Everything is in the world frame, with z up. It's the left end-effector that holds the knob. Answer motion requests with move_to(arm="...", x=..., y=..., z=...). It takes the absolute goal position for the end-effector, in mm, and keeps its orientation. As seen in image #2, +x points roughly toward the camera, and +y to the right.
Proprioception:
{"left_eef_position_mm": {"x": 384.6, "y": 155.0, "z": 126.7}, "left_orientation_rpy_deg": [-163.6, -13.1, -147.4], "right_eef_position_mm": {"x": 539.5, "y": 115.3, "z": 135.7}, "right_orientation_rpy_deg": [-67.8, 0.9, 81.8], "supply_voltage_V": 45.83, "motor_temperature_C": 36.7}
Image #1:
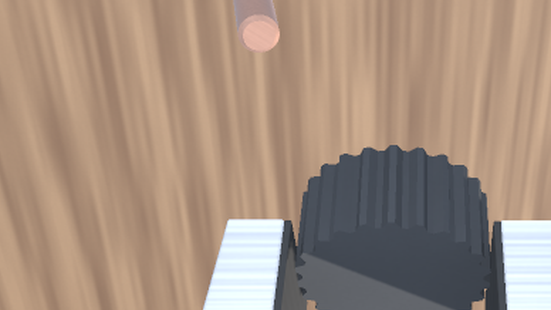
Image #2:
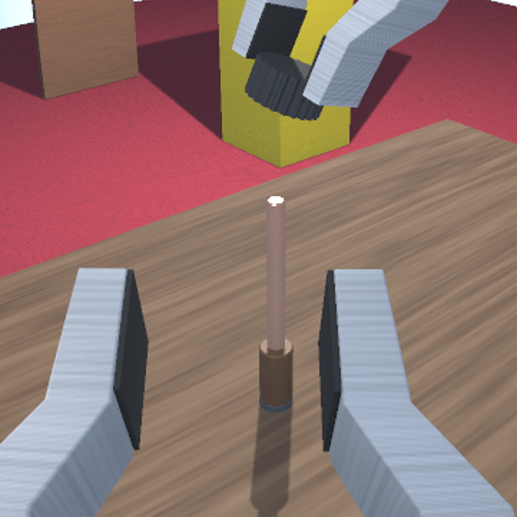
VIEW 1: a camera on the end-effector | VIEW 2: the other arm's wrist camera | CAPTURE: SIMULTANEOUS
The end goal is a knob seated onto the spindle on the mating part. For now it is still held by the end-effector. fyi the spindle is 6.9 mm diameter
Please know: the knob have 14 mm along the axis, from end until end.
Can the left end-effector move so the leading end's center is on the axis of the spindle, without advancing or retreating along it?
move_to(arm="left", x=409.2, y=148.6, z=126.7)

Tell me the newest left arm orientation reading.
[-163.6, -13.1, -147.4]

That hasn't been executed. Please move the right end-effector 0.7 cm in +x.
move_to(arm="right", x=546.5, y=115.3, z=135.7)
